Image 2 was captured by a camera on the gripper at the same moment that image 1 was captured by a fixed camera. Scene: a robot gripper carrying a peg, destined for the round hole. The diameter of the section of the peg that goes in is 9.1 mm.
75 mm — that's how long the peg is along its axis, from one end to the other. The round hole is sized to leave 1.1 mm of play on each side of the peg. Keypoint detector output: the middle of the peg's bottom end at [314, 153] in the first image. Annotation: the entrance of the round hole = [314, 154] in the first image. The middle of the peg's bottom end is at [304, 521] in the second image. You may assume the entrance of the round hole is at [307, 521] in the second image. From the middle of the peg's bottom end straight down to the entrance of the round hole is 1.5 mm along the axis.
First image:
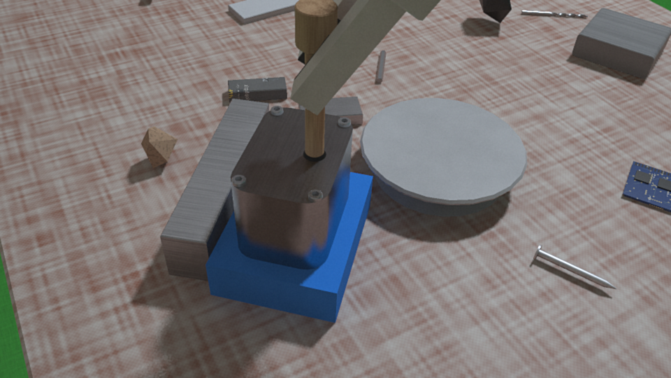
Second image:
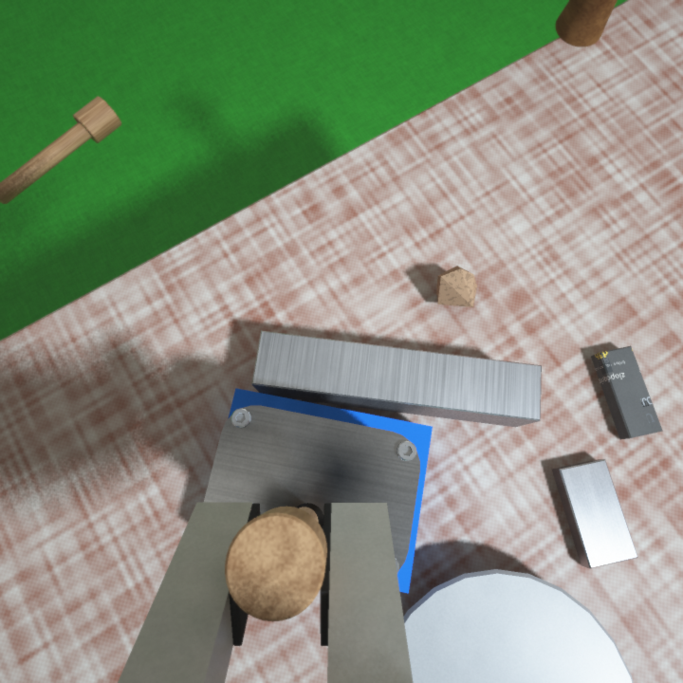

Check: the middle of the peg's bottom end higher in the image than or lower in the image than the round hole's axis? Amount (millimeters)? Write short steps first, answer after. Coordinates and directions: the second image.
Tip at [304, 521], round hole at [307, 521]
Gap along the axis ≈ 1.5 mm
Pushed straight in, it lands at [304, 521]
Its miss has a component of 0.0 px up in the image
Scale that way ≈ 3.3 px/mm
Offset = 0.0 / 3.3 = 0.0 mm
Answer: 0.0 mm
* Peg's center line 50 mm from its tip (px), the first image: [315, 61]
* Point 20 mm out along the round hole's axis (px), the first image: [315, 120]
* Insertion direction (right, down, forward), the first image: [-0.03, 0.73, 0.68]
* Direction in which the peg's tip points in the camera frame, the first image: [-0.03, 0.73, 0.68]
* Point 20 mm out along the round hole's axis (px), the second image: [302, 528]
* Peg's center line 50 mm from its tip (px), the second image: [289, 544]
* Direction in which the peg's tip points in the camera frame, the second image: [-0.01, 0.26, 0.97]
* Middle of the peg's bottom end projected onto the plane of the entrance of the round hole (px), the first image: [314, 155]
